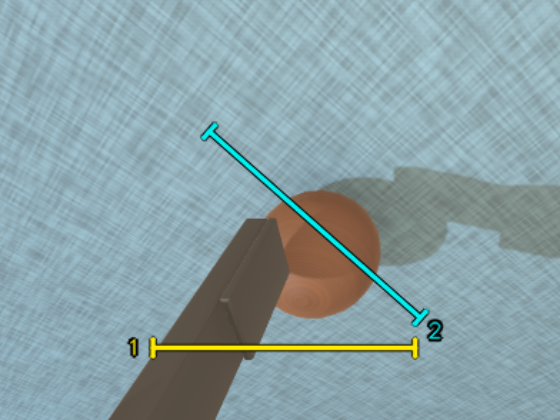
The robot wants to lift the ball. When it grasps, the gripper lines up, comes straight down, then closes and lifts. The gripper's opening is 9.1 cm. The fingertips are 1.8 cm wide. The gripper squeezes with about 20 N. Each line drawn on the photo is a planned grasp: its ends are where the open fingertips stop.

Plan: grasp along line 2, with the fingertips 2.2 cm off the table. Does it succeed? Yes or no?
Yes
